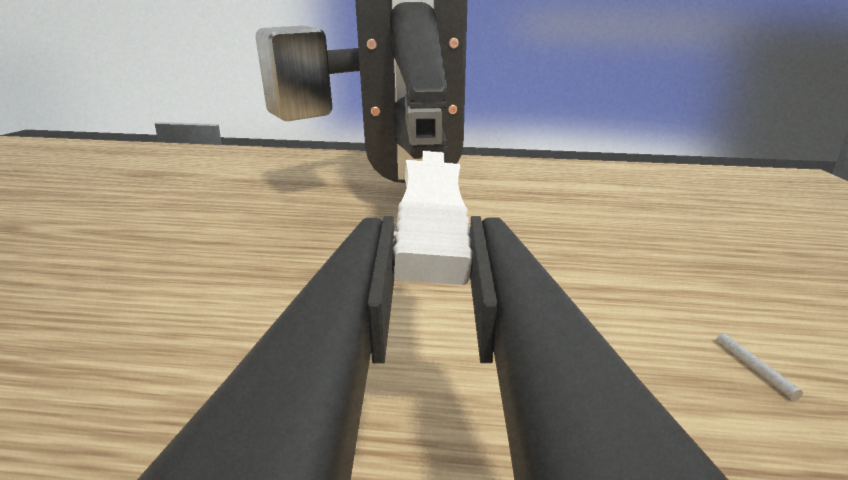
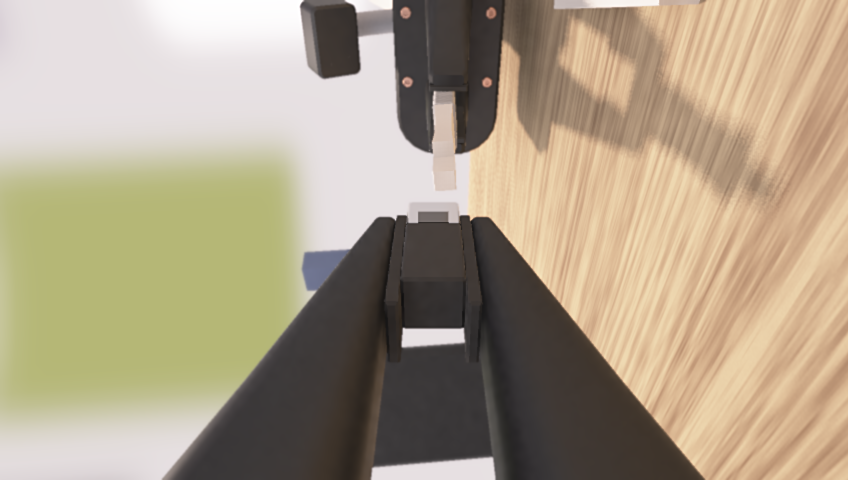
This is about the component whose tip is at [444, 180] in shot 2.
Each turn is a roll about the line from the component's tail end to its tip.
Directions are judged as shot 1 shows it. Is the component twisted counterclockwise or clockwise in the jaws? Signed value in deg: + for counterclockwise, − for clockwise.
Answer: -5
